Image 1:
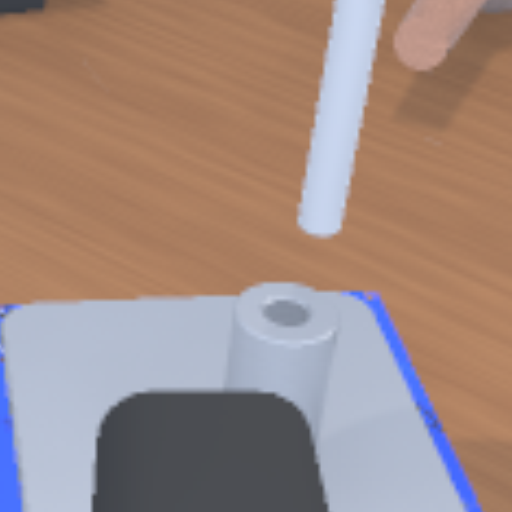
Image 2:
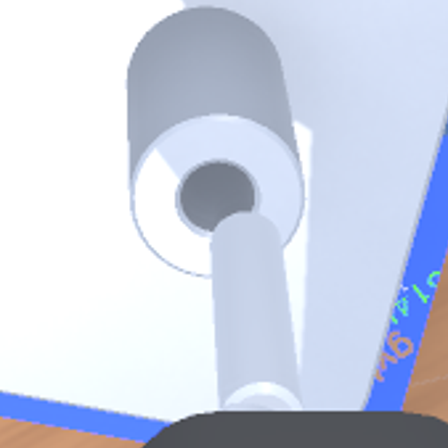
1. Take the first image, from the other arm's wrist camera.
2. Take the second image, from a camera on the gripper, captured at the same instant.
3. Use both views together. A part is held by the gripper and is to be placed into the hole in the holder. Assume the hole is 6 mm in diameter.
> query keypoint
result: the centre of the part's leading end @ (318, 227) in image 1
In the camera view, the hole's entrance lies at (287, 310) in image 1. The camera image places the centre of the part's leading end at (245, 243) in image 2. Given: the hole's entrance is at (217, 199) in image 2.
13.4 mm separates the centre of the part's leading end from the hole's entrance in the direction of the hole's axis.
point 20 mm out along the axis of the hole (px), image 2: (228, 300)
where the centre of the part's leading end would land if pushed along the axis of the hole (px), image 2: (237, 178)
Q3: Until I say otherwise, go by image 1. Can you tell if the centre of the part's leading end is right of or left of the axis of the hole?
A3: right
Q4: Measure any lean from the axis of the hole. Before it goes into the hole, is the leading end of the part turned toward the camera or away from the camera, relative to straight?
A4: toward
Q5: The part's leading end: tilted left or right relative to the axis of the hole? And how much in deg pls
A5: left, 1°
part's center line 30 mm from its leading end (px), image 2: (260, 407)
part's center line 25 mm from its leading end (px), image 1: (353, 39)
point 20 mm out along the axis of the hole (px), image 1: (307, 177)
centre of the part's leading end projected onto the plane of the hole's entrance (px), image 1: (304, 315)
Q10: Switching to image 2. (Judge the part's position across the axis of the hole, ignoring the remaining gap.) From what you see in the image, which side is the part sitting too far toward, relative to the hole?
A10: The right
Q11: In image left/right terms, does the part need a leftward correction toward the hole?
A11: Yes
